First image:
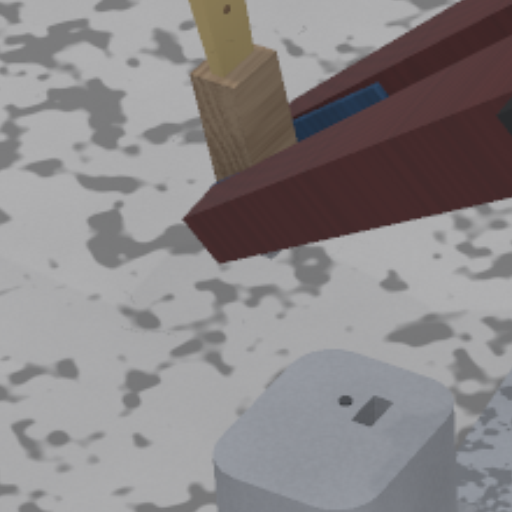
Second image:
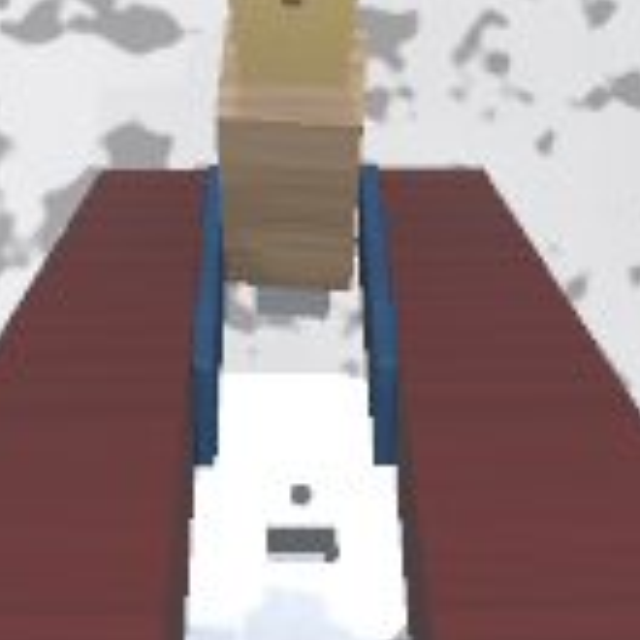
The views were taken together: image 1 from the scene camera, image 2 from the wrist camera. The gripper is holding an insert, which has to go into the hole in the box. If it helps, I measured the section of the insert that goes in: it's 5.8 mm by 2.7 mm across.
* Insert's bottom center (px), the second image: [292, 302]
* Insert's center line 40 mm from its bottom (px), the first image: [221, 13]
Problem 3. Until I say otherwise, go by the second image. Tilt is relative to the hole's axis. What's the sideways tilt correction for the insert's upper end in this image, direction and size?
Right, 7°
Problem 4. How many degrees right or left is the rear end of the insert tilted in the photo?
7° left.
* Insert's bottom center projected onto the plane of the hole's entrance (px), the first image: [287, 399]
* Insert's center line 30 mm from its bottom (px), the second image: [293, 87]
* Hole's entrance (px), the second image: [302, 543]
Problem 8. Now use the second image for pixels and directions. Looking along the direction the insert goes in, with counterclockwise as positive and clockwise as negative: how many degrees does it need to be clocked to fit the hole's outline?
6°
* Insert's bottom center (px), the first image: [276, 245]
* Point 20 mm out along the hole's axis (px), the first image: [367, 300]
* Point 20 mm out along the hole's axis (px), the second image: [329, 480]
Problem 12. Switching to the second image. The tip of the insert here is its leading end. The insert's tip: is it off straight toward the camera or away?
Toward, by 3°.
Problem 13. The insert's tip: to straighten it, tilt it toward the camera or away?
Away, by 3°.
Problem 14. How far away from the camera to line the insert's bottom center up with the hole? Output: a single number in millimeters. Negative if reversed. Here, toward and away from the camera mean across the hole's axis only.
-10.4
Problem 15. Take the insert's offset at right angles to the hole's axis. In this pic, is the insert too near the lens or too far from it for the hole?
Too far
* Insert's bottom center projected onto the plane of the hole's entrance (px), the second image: [261, 414]
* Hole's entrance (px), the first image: [372, 411]
